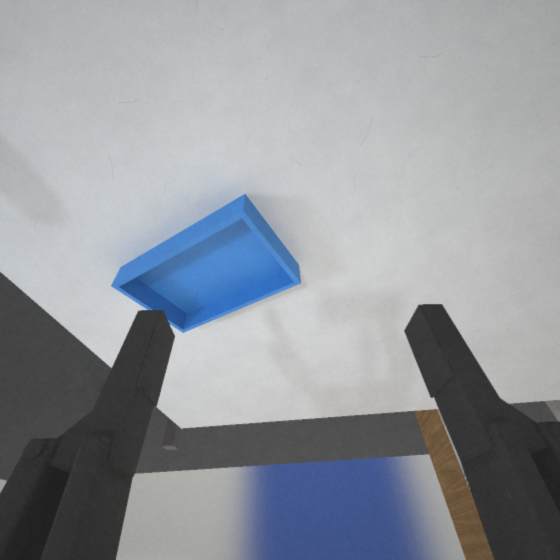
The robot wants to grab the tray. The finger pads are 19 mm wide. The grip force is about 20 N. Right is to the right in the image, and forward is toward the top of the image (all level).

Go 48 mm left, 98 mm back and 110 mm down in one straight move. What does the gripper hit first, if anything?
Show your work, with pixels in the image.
Path of the gripper's tip: (291, 320) to (229, 288)
Height above the table: 108 mm to -2 mm
After 122 mm, a finger hits the tray at (298, 284).
Answer: The tray
